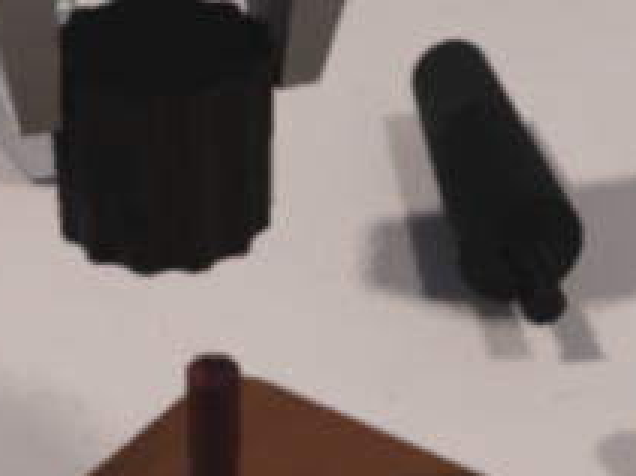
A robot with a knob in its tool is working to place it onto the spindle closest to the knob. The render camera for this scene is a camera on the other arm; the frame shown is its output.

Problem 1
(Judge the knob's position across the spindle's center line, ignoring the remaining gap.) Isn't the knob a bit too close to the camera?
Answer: No
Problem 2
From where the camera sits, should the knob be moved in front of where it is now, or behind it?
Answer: in front
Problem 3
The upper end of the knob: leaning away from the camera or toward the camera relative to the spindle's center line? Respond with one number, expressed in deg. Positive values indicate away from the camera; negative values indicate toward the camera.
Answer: 0
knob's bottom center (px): (165, 216)
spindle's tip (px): (213, 370)
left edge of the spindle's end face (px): (185, 370)
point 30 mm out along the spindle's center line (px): (210, 166)
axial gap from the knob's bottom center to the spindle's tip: 22.7 mm
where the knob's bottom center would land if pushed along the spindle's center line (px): (170, 366)
